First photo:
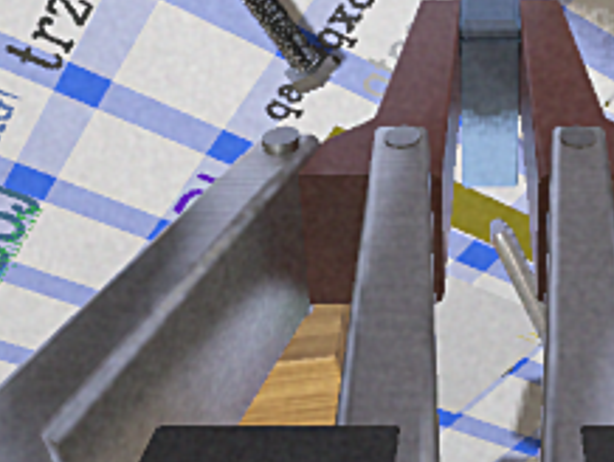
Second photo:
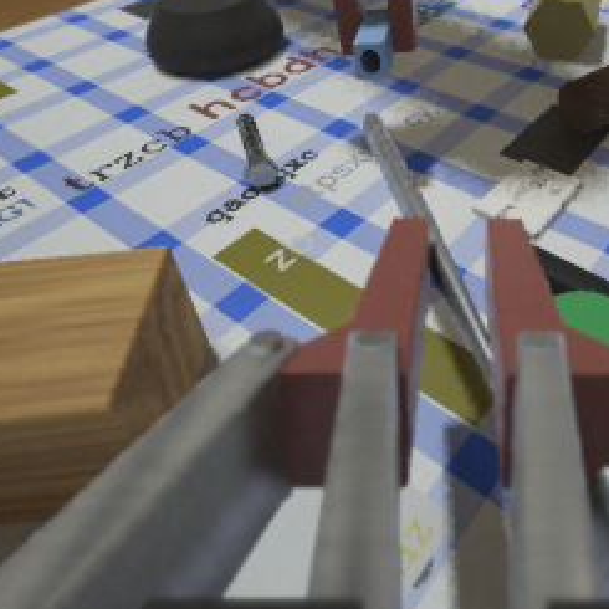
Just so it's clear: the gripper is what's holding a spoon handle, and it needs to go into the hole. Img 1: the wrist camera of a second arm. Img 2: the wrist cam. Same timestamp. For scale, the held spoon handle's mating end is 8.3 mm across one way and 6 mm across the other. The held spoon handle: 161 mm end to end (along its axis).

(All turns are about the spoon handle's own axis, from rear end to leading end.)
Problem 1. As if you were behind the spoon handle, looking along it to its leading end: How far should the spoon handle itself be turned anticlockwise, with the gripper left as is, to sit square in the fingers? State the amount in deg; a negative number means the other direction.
+18
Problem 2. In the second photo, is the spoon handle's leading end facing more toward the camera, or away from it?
Away
